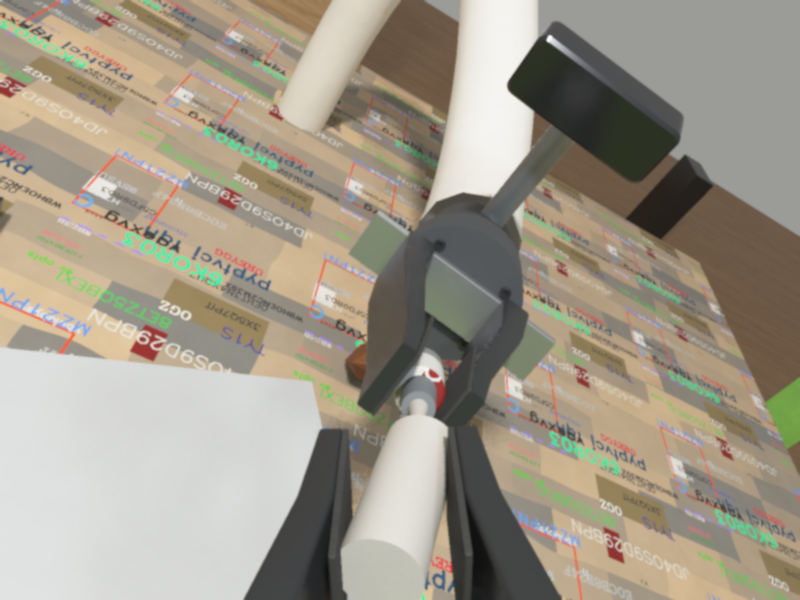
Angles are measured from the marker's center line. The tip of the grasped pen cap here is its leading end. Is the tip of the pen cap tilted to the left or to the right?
The tip is tilted to the right.

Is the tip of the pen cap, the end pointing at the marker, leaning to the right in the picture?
Yes

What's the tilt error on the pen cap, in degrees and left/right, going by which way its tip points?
10° right

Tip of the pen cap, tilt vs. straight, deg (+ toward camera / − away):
17°

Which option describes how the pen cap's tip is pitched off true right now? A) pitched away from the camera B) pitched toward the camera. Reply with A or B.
B

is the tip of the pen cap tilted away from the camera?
no

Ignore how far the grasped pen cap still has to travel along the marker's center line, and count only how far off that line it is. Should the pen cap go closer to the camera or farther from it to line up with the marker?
Farther

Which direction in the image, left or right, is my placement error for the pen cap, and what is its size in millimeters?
Right, 1.2 mm
